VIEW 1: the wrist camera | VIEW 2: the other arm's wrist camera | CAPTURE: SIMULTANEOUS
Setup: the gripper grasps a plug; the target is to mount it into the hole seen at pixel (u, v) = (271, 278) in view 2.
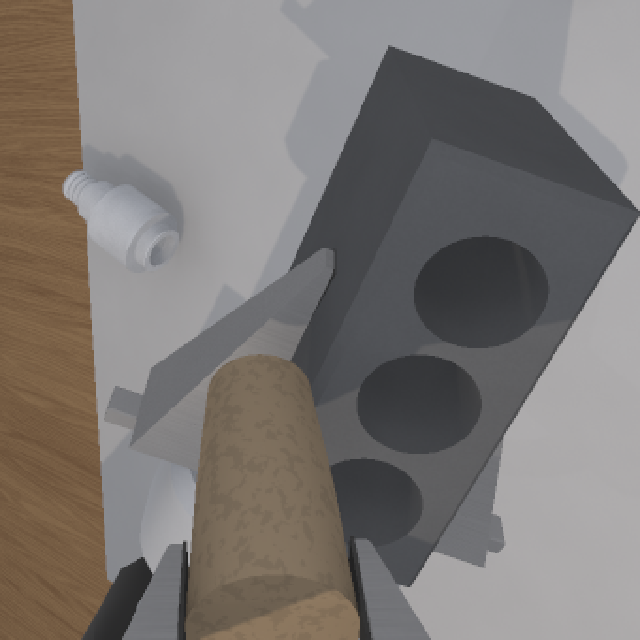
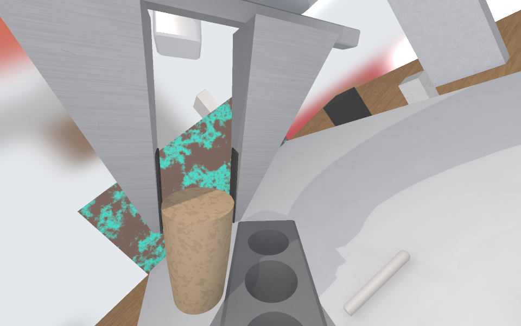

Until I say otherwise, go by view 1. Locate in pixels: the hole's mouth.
[418, 405]
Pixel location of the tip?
[259, 393]
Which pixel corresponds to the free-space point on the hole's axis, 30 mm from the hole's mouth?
[448, 536]
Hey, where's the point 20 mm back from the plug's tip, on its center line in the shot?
[264, 481]
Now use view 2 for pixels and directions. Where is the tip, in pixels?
[199, 290]
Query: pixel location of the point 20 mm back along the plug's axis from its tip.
[199, 254]
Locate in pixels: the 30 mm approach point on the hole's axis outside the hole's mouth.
[270, 224]
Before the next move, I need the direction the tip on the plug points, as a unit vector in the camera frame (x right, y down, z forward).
[-0.09, 0.95, 0.30]
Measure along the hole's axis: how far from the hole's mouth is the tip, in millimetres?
2.6 mm
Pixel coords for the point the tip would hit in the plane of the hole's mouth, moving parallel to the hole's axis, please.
[200, 295]
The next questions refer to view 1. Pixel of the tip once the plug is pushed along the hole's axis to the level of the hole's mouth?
[259, 384]
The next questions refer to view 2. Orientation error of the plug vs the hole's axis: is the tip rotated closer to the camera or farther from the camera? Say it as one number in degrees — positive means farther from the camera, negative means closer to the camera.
4
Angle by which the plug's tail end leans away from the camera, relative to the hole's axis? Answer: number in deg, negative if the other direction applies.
-4
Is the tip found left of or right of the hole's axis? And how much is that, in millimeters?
33.7 mm left
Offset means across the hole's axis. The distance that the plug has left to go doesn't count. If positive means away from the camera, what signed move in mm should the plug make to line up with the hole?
+3.0 mm
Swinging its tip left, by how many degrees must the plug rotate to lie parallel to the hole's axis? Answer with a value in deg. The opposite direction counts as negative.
-6
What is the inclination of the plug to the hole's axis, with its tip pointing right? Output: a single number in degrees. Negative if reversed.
-6
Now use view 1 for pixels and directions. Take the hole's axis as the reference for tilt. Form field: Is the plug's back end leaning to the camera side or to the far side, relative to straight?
The back end leans 6° to the far side.
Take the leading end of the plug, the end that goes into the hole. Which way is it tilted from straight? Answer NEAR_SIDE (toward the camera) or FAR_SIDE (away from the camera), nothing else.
NEAR_SIDE
